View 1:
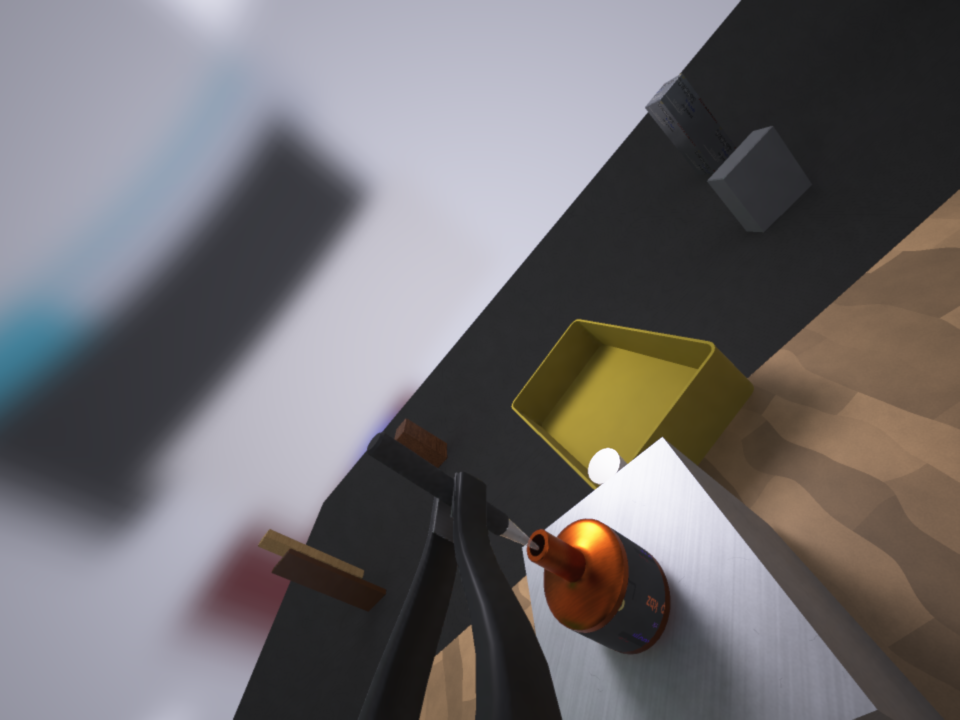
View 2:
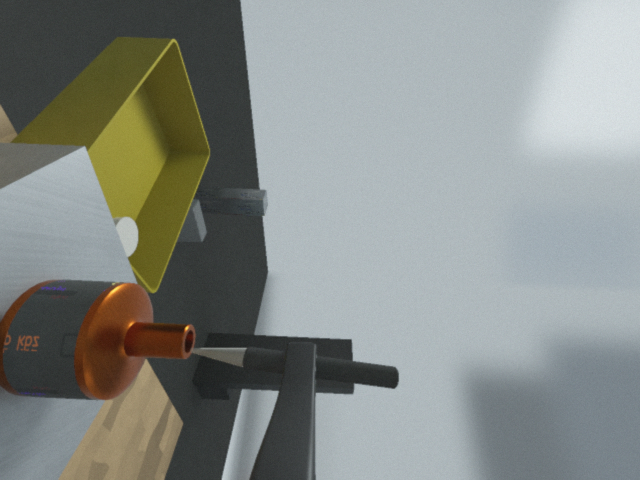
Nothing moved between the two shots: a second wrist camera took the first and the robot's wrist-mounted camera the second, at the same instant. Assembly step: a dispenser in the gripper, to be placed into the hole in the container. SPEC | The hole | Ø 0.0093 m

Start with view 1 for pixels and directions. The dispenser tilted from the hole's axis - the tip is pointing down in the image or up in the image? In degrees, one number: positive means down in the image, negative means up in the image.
3
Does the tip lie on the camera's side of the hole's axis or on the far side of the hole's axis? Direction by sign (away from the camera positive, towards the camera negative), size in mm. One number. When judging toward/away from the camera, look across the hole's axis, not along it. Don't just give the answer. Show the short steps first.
View 1: tip at (537, 548), hole at (537, 545)
View 2: tip at (191, 350), hole at (189, 341)
Let g be the gap along the axis, d the offset away from view 1's camera, and s the offset downward in view 1
s ≈ 1.1 mm
In view 1 it looks -0.7 mm out along the axis: 0.77 g + 0.64 d = -0.7
In view 2 it looks 3.3 mm across the axis (down is positive): -1.0 d + 0.06 s = 3.3
Solving: g = 1.8 mm, d = -3.2 mm
So: -3.2
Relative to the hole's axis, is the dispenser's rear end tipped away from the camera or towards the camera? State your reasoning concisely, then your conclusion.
If it were straight, the dispenser would be seen about 50° from end-on
It's seen about 45° from end-on
Its rear end leans 50 - 45 = 5° towards the camera, so its tip points away from the camera
So: towards
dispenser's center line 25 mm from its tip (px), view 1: (496, 521)
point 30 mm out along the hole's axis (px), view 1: (483, 514)
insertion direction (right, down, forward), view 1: [0.77, 0.56, 0.31]
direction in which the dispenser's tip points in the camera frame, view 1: [0.70, 0.61, 0.37]
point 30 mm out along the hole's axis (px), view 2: (261, 345)
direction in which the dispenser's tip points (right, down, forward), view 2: [-0.99, -0.14, -0.02]
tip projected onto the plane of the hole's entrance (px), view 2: (186, 349)
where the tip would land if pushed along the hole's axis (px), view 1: (540, 550)
